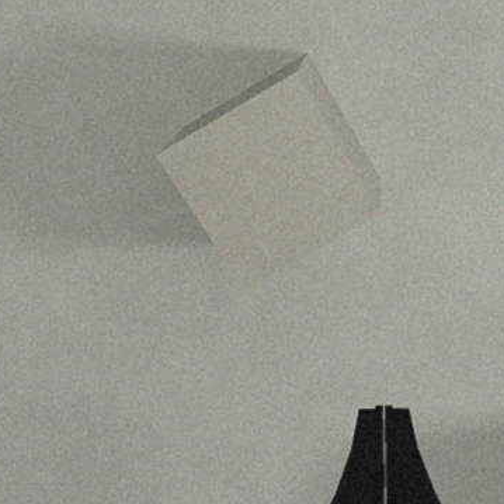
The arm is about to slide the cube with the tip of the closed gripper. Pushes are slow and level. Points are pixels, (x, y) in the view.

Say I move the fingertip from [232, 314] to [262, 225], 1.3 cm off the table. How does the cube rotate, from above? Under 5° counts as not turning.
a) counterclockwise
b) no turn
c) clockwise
b

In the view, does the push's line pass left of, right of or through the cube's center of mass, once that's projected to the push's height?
Through it

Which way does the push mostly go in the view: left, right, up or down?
up
